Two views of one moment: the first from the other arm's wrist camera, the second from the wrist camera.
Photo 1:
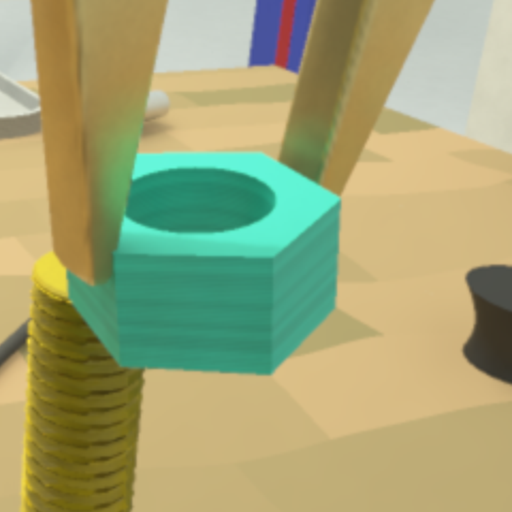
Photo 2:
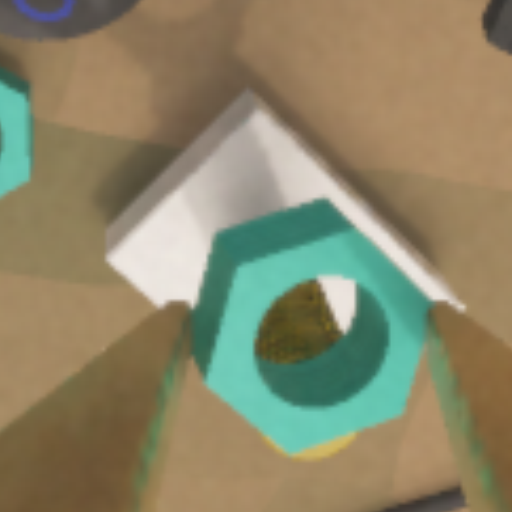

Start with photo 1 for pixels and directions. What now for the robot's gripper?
Swing the held part's rear end 7° right and 4° away from the camera, pivoting on its leading end. Move the held part 1.27 cm left and 0.95 cm away from the camera. Then guide it straight on.

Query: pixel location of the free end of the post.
[92, 270]

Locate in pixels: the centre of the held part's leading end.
[196, 305]

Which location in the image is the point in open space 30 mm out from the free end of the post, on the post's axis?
[108, 40]

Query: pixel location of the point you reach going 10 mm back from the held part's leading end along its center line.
[194, 227]

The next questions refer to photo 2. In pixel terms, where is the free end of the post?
[311, 408]

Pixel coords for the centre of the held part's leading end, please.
[293, 303]

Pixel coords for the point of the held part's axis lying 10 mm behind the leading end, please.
[314, 332]

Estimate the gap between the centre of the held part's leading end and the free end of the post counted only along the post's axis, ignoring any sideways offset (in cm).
0.19 cm

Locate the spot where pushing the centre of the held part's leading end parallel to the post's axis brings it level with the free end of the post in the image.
[291, 298]

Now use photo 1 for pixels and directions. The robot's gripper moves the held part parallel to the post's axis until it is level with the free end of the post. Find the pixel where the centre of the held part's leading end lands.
[194, 319]

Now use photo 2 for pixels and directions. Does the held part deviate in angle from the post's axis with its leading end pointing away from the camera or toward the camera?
toward

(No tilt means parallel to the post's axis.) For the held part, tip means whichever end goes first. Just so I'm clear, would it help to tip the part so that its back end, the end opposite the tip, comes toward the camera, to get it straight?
Yes
